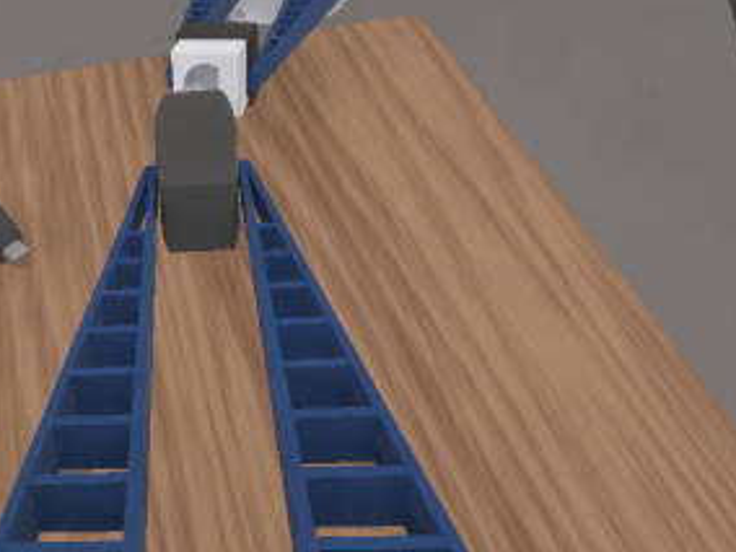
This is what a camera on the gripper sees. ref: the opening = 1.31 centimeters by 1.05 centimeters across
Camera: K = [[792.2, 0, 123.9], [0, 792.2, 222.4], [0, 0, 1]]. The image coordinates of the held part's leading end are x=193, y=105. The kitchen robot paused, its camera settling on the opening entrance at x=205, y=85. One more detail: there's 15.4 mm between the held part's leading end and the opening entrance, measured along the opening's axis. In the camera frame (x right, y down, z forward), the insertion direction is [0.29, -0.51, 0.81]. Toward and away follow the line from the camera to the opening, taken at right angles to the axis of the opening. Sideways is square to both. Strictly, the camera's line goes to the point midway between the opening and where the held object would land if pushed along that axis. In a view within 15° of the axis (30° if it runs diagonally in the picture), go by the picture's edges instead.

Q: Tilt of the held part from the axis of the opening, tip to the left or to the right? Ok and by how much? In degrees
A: Left, 12°
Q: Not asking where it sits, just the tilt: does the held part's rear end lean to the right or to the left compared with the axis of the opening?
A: Right
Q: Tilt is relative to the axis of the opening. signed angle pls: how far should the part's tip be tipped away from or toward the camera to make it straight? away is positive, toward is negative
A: -8°
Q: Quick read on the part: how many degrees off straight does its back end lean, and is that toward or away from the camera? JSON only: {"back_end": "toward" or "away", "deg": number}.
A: {"back_end": "toward", "deg": 8}
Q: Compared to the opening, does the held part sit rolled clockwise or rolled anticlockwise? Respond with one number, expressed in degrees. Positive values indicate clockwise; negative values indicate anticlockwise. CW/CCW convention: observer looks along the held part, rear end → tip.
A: 0
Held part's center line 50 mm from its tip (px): x=198, y=189
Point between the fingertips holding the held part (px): x=197, y=173
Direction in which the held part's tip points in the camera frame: [0.05, -0.50, 0.86]
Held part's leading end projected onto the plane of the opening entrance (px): x=205, y=84
